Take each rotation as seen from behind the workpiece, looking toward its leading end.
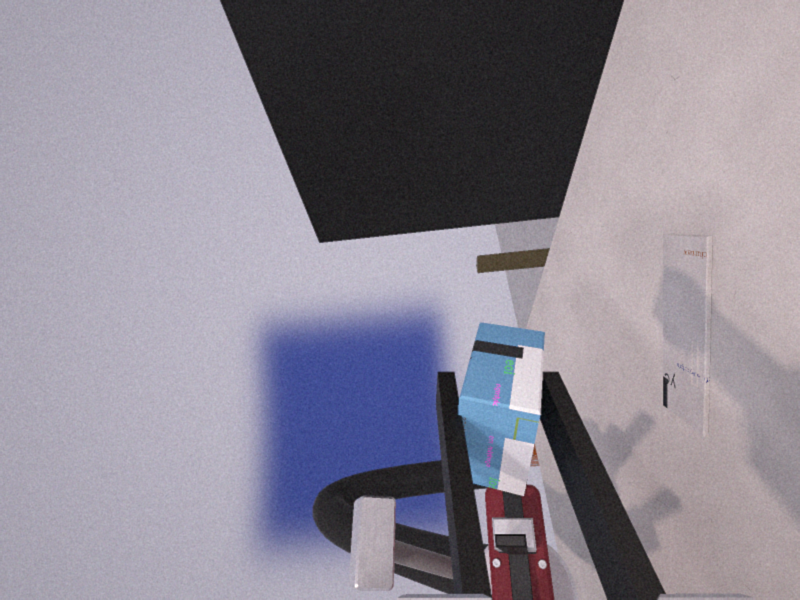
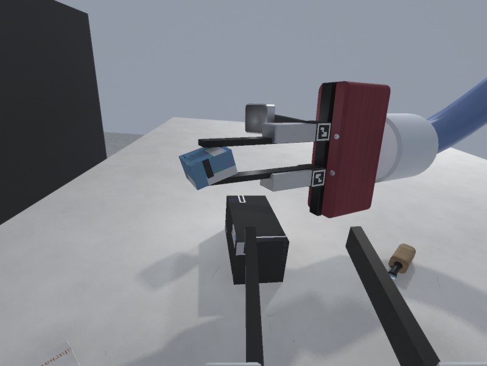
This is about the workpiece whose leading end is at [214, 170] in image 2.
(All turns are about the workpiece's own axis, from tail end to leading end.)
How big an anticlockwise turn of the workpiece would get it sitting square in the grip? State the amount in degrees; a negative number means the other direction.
18
